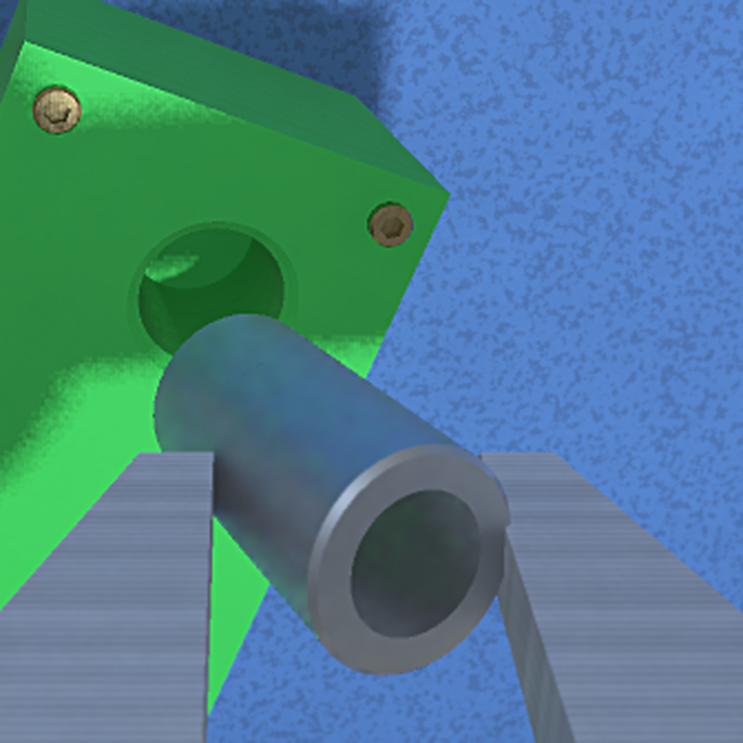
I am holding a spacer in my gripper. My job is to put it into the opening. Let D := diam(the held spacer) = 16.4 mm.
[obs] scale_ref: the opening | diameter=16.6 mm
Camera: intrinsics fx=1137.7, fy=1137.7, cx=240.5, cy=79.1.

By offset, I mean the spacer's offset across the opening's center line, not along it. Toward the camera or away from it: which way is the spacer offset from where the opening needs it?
Toward
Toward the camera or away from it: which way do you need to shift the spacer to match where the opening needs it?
Away
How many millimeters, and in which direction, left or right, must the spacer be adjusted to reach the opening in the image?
0.7 mm, right
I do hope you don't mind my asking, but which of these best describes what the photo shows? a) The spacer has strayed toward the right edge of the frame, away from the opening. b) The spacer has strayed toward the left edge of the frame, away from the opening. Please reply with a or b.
b
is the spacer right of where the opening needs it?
no
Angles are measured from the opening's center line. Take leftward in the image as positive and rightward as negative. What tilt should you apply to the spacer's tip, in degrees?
-16°
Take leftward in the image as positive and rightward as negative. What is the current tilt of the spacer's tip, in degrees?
16°
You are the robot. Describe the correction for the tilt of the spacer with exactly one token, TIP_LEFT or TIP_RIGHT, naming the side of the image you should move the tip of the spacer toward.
TIP_RIGHT
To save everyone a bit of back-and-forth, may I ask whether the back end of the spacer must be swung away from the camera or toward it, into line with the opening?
Away
